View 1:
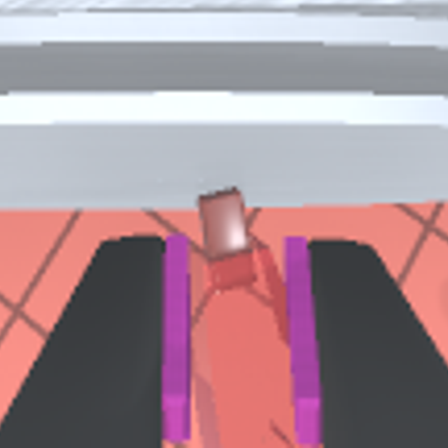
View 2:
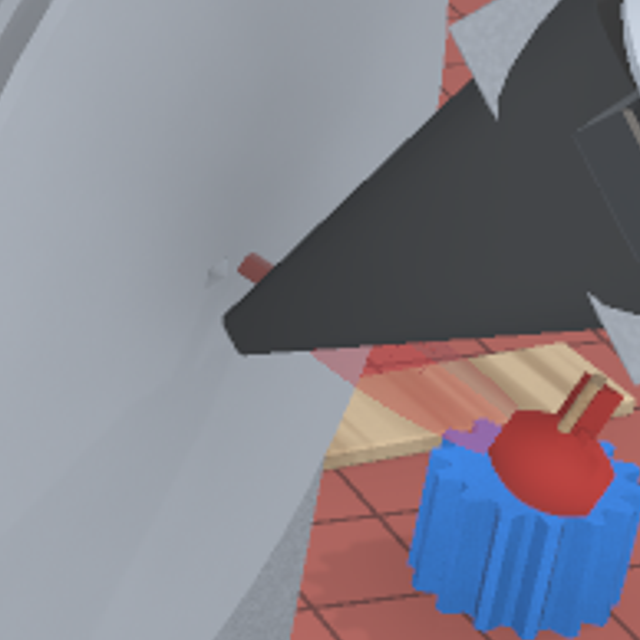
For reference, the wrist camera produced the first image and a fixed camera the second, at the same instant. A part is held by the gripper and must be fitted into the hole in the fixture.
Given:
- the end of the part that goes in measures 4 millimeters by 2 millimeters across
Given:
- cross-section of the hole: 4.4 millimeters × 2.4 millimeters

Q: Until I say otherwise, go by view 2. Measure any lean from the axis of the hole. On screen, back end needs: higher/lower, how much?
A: Higher, 13°

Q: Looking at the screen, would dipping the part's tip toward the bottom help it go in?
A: Yes

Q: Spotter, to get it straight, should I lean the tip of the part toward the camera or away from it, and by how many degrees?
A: Away from the camera, 16°

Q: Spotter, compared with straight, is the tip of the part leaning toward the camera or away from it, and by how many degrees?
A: Toward the camera, 16°

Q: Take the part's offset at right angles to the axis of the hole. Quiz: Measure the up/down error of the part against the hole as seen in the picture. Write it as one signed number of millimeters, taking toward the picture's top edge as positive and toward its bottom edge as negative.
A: +2 mm

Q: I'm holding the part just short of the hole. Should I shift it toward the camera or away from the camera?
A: I should shift it toward the camera.

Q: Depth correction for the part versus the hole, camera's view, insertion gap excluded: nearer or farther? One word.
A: nearer
